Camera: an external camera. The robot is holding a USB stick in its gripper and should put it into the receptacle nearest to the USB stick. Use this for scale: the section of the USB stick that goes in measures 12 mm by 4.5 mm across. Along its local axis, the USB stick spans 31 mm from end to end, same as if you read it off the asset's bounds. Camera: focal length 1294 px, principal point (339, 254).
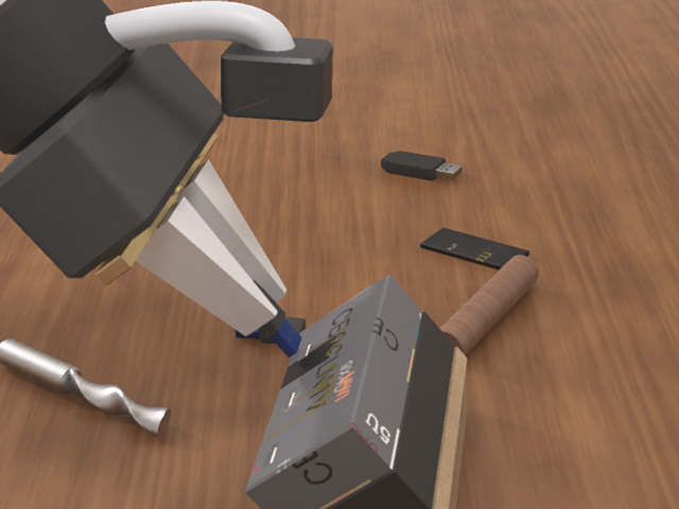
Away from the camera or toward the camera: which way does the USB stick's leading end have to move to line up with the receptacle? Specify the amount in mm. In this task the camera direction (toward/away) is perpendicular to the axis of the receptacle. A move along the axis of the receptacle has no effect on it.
Away, 2.0 mm
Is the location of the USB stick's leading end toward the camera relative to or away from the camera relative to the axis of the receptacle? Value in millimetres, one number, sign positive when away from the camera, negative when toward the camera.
-2.0
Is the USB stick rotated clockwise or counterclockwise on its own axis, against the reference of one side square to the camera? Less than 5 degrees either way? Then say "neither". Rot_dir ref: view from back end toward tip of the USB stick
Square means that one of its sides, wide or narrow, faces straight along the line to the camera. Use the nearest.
Clockwise
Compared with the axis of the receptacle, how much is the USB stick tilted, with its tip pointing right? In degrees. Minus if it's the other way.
-1
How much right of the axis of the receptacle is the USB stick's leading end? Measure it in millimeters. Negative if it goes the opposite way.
-2.2
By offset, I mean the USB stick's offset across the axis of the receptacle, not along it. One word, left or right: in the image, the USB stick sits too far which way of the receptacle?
left
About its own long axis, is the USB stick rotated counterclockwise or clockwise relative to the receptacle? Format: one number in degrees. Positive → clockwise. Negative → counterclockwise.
0
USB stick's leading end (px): (295, 348)
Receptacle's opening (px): (305, 350)
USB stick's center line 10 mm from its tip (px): (279, 330)
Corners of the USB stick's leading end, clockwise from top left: (294, 343), (302, 337), (296, 352), (288, 358)
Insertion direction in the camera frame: [0.64, 0.72, 0.27]
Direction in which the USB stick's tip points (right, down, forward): [0.64, 0.73, 0.25]
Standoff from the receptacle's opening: 4.0 mm
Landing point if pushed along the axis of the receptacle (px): (302, 354)
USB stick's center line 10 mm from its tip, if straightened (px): (279, 330)
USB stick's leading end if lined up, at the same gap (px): (298, 343)
